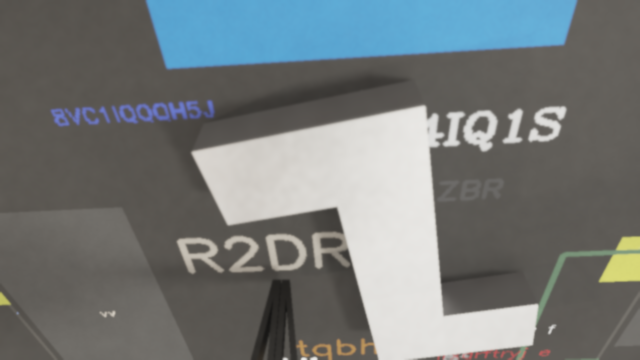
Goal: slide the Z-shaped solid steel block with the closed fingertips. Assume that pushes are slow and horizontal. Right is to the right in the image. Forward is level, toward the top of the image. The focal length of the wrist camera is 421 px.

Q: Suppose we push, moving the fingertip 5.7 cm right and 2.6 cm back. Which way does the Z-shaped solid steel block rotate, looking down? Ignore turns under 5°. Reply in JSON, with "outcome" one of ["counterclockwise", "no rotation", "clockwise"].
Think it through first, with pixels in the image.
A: The push goes from [281, 286] to [453, 335].
In the image, it goes mostly right.
The center of mass is at [393, 251].
The push's line passes below the center of mass.
Pushing right, below the center of mass, turns it counterclockwise.
Answer: {"outcome": "counterclockwise"}
